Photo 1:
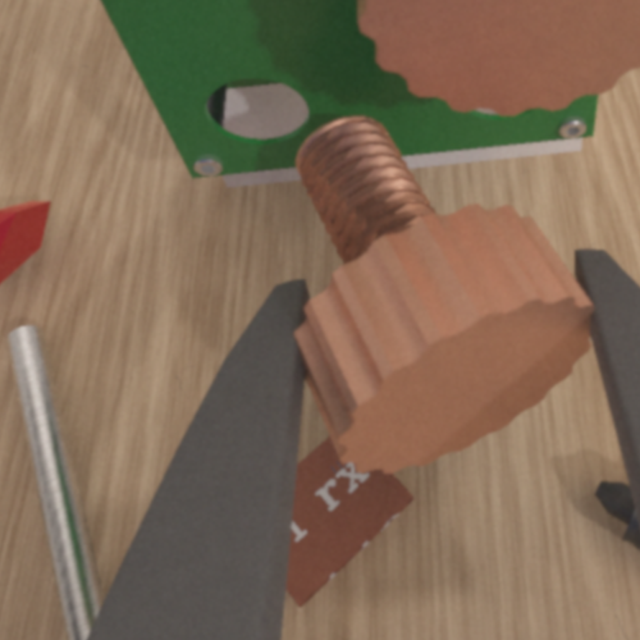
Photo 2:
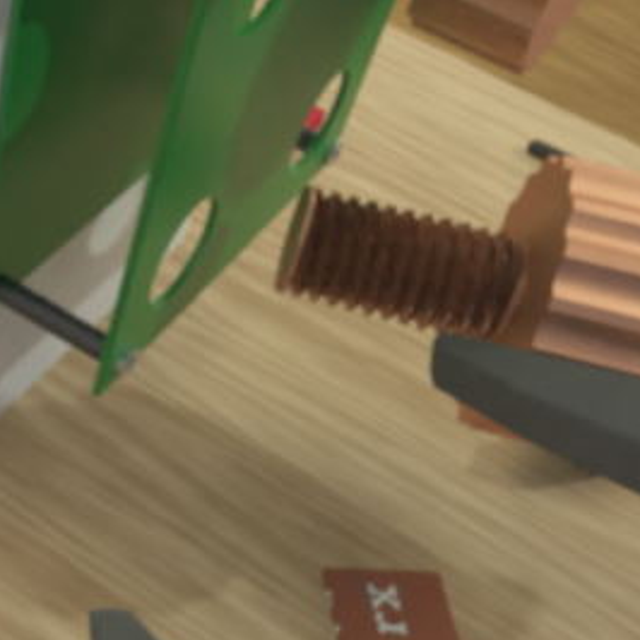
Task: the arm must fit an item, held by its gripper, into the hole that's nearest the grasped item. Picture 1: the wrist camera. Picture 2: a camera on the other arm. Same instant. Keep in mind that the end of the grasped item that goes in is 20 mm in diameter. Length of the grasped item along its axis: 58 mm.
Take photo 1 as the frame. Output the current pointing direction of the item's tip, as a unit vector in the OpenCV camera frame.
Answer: [-0.46, -0.70, 0.55]
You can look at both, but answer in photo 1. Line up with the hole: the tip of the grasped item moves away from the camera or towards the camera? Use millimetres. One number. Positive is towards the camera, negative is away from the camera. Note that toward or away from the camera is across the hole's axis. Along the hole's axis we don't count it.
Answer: -3.2
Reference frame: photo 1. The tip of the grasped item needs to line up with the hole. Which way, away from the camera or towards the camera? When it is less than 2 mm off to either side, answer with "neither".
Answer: Away
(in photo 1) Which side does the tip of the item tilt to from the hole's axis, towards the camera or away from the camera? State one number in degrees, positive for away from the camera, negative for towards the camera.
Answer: 5
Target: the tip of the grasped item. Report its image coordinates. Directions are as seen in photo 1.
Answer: (340, 149)
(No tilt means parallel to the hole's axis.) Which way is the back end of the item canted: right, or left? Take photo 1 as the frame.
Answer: It's canted right.
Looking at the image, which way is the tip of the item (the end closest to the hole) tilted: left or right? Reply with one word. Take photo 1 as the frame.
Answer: left
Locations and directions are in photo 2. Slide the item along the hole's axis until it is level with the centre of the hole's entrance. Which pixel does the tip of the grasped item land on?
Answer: (232, 207)
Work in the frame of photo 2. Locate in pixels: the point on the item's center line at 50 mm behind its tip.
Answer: (574, 310)
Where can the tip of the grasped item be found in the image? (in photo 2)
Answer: (290, 238)
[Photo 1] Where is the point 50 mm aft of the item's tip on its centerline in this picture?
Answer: (452, 350)
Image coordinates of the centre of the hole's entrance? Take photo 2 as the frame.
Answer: (184, 252)
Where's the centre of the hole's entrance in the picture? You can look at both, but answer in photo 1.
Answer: (257, 112)
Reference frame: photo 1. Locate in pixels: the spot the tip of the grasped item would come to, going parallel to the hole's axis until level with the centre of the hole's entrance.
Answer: (340, 105)
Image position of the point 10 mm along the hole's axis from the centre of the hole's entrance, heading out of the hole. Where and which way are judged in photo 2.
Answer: (235, 280)
